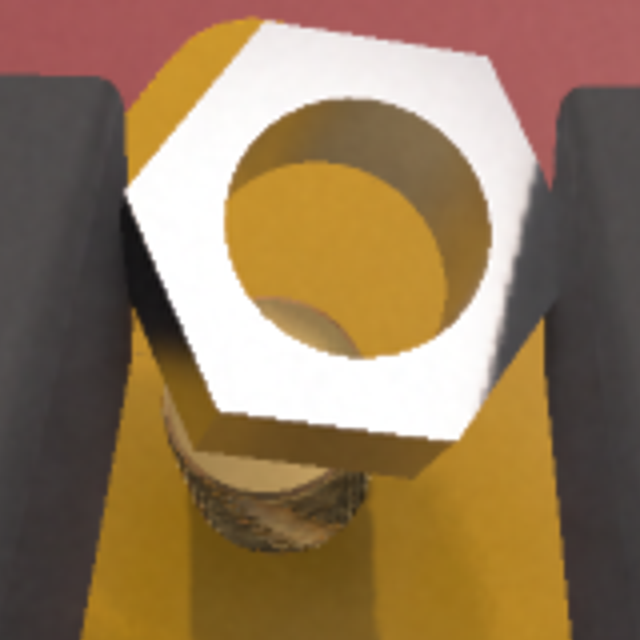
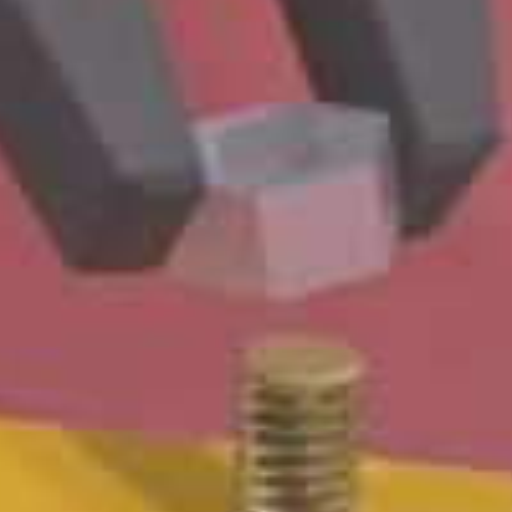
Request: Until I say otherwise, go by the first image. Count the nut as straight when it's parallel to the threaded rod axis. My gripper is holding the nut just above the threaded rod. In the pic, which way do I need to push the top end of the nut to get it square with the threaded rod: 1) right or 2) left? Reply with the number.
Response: 2
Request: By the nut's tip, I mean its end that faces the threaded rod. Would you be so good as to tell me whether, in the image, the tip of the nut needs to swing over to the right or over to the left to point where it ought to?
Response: It needs to swing 11° over to the right.
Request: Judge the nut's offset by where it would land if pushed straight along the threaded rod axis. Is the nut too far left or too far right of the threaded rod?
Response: right
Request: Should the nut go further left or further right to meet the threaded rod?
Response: left
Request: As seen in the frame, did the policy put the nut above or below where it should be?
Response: Above
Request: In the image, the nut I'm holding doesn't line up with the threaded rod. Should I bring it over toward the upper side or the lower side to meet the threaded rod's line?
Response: lower
